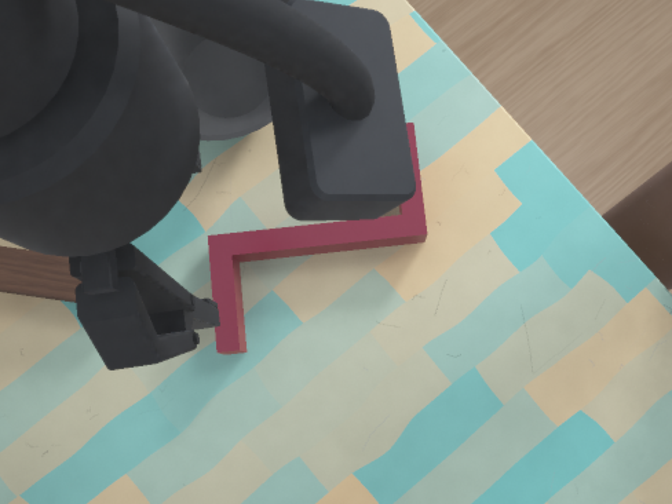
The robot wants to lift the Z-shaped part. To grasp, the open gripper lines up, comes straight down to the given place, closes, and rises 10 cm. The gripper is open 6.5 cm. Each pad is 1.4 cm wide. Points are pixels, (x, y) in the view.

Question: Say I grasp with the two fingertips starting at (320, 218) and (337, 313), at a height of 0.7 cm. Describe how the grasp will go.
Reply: It's held firmly, and lifts cleanly.
